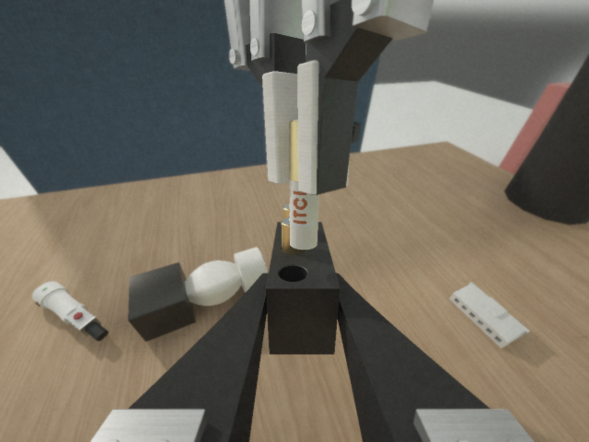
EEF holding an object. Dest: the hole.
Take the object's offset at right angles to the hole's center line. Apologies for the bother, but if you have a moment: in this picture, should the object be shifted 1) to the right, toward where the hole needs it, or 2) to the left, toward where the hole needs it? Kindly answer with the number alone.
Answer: 2

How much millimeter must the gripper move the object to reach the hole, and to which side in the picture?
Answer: 3.9 mm to the left

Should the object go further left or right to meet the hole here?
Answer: left

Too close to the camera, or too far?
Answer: Too far.
